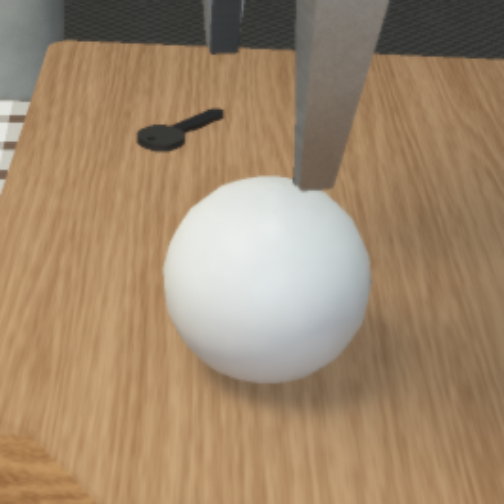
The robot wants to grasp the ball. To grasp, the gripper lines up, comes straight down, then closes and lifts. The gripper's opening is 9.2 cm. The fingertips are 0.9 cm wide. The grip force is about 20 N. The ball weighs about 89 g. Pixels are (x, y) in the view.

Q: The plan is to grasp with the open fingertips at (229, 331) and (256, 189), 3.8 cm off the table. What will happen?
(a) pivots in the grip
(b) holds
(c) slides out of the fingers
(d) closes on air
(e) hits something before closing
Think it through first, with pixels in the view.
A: Way in: clear.
The fingers overlap it by 2.7 cm from their tips.
Width at the pads: 6.2 cm
Once gripped, the pads press on it about 15° from head-on.
Weight: about 89 g
Center of mass: (266, 280), 0.8 cm horizontally from the middle of where it's gripped
The pads can hold that.
Answer: b
